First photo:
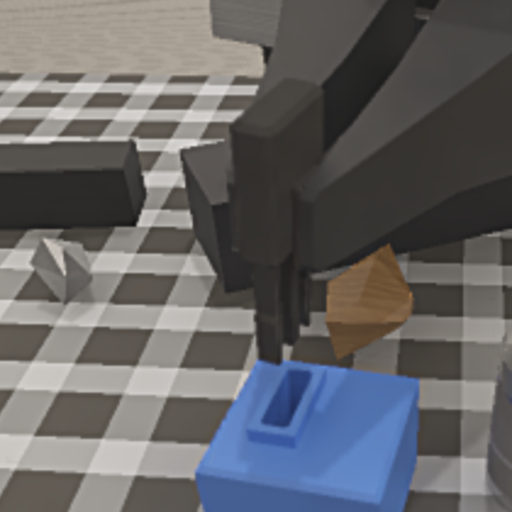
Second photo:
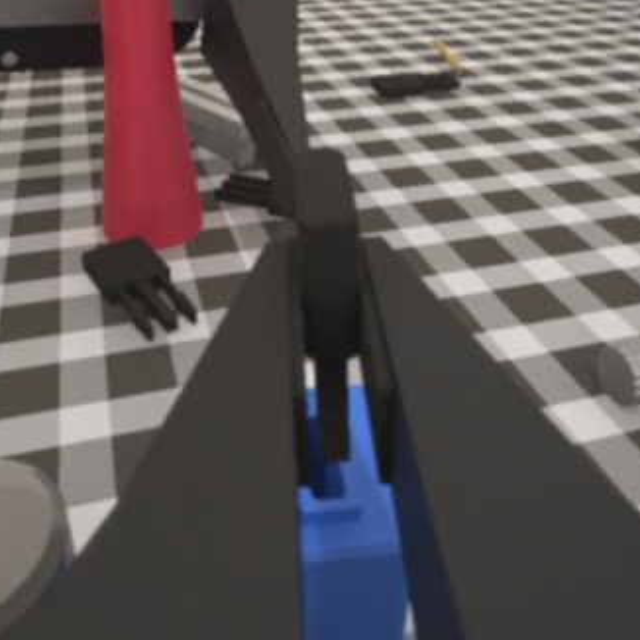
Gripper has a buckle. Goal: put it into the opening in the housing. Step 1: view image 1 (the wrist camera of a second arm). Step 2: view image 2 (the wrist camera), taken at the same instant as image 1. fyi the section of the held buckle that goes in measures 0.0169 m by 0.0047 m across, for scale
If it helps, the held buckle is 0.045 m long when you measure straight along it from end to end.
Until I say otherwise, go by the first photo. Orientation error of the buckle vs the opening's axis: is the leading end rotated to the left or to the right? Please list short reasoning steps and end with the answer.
Leading end at [285, 340]
30 mm back along its center line: [280, 194]
If it were straight, that would be at [269, 192]
The difference has a component of 11.2 px to the right
At about 5.99 px/mm, that's 11.2 / 5.99 = 1.9 mm
Its top leans asin(1.9 / 30) = 4° that way, so its leading end points to the left
Answer: left

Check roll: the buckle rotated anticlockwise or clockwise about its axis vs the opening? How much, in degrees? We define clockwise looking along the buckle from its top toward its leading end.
clockwise, 6°

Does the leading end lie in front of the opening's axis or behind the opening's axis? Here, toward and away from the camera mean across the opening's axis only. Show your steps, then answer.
The first photo: leading end at [285, 340], opening at [287, 397]
The second photo: leading end at [331, 424], opening at [320, 454]
Let g be the gap along the axis, d the offset away from the first photo's camera, and s the offset to the right in the first photo
s ≈ 0.7 mm
In the first photo it looks 10.8 mm out along the axis: 0.78 g + 0.63 d = 10.8
In the second photo it looks 4.7 mm out along the axis: 0.67 g - 0.62 d - 0.41 s = 4.7
Solving: g = 10.9 mm, d = 3.7 mm
Answer: behind

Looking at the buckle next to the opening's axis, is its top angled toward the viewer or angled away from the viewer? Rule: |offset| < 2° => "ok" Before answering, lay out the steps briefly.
If it were straight, the buckle would be seen about 55° from end-on
It's seen about 54° from end-on
Its top leans 55 - 54 = 1° toward the viewer, so its leading end points away from the viewer
Answer: ok

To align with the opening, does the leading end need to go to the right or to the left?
left

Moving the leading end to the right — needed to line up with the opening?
no

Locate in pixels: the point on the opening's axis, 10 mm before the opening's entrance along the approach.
[283, 356]

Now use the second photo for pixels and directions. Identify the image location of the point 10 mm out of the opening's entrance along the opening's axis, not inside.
[322, 412]

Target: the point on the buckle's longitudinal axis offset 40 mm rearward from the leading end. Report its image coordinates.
[324, 211]

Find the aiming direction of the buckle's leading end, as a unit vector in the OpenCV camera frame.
[0.07, 0.89, 0.44]

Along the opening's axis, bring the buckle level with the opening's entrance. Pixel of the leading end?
[328, 472]

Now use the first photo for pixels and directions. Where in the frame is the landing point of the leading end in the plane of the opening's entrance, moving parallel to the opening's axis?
[289, 385]
